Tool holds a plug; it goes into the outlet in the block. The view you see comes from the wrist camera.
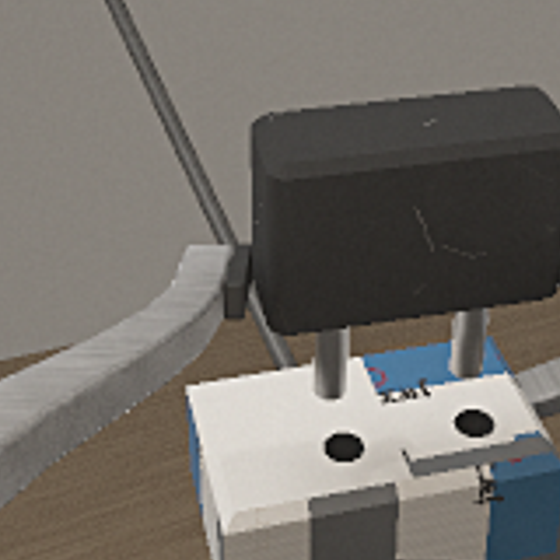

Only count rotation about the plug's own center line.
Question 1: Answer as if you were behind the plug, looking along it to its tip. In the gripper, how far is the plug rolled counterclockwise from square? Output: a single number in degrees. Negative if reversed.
14
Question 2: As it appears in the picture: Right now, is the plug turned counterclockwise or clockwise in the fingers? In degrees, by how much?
counterclockwise, 14°
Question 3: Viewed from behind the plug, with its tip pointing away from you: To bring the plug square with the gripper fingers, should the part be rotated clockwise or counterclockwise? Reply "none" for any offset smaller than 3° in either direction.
clockwise
